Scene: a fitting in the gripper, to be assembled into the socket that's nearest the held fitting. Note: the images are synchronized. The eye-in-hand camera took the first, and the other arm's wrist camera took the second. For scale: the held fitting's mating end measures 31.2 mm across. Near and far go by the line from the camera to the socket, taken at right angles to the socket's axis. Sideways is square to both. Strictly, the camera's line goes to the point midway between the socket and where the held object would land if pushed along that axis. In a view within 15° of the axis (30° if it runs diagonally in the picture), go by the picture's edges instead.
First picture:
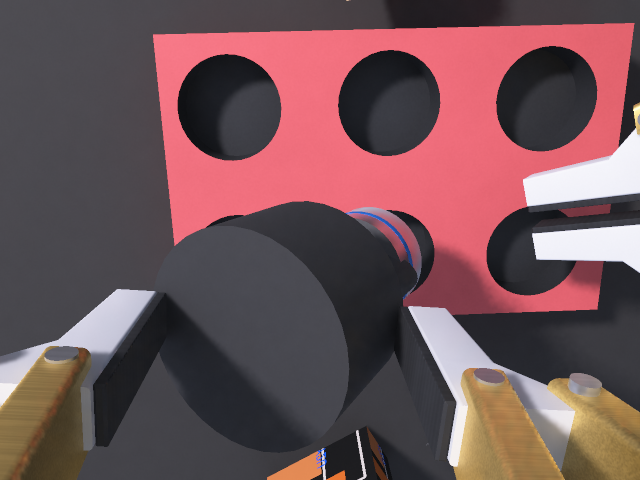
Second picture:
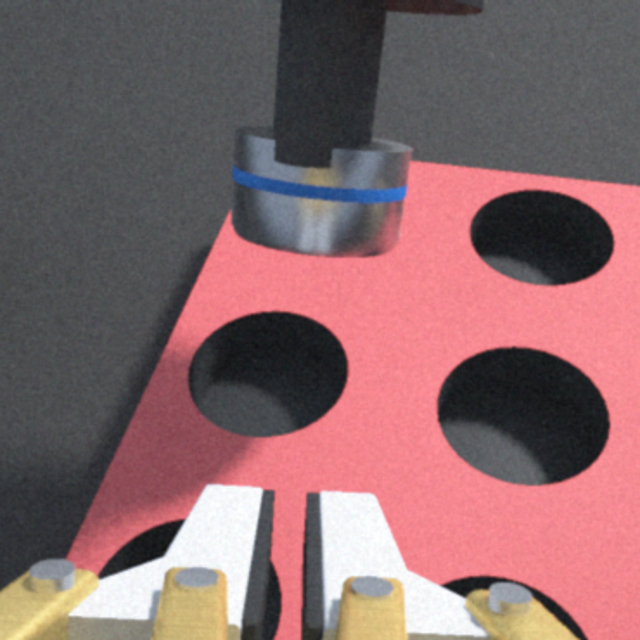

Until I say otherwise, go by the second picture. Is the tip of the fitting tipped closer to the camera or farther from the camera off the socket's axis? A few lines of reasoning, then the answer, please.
If it were straight, the fitting would be seen about 49° from end-on
It's seen about 78° from end-on
Its back end leans 78 - 49 = 29° farther from the camera, so its tip points closer to the camera
So: Closer
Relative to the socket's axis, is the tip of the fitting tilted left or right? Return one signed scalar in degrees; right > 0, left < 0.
-11
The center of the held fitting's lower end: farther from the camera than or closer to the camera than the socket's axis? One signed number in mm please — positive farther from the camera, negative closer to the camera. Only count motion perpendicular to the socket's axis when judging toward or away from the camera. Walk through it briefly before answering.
The second picture: tip at x=314, y=237, socket at x=268, y=370
The first picture: tip at x=373, y=256, socket at x=387, y=256
Let g be the gap along the axis, d the offset away from the second picture's camera, and s the offset to the right in the second picture
s ≈ 12.4 mm
In the second picture it looks 22.8 mm out along the axis: 0.63 g + 0.77 d - 0.05 s = 22.8
In the first picture it looks -3.7 mm across the axis (right is positive): -0.99 d + 0.13 s = -3.7
Solving: g = 30.6 mm, d = 5.4 mm
So: +5.4
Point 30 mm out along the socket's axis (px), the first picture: x=403, y=285
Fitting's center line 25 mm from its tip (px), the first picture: x=337, y=280
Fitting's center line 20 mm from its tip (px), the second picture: x=325, y=122
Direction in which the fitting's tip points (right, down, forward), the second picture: [-0.11, 0.90, 0.42]
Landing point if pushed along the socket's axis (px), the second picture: x=322, y=344
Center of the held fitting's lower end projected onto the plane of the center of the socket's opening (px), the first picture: x=361, y=231
